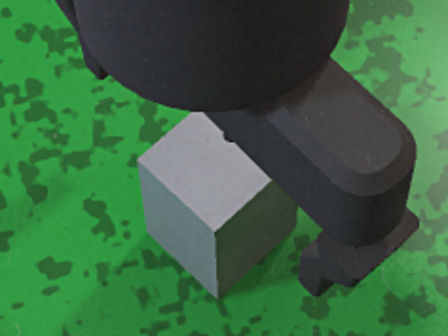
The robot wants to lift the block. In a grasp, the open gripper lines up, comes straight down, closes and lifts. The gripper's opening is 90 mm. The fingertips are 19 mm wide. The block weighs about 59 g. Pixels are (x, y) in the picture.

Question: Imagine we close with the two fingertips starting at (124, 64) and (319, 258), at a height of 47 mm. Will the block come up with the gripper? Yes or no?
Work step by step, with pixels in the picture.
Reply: Way in: clear.
The fingers overlap it by 7 mm from their tips.
Width at the pads: 34 mm
Once gripped, the pads press on it head-on.
Weight: about 59 g
Center of mass: (220, 194), 1 mm horizontally from the middle of where it's gripped
The pads can hold that.
Answer: Yes
